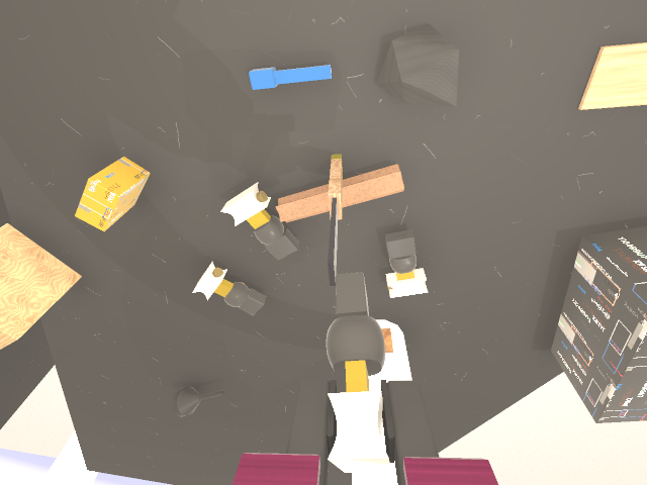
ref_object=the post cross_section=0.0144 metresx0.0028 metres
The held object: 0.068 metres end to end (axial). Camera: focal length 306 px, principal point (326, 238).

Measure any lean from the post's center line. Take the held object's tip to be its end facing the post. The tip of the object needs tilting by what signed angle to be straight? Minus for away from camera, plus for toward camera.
-12°
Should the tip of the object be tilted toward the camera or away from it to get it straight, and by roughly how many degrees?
Away from the camera, 12°
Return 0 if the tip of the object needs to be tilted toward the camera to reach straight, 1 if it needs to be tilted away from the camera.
1
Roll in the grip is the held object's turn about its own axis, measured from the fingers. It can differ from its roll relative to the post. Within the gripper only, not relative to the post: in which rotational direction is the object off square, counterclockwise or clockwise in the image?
Counterclockwise
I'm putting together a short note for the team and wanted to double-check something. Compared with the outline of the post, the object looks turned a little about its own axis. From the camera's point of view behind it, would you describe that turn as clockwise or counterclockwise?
Counterclockwise
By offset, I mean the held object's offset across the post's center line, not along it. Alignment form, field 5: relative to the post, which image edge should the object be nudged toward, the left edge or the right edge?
Left edge
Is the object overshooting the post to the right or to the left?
right
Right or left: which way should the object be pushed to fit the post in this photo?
It should be pushed to the left.
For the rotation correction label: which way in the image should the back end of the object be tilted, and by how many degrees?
Left, 2°
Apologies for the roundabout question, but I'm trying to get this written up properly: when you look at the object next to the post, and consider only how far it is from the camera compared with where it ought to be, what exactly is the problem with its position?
It's too far from the camera
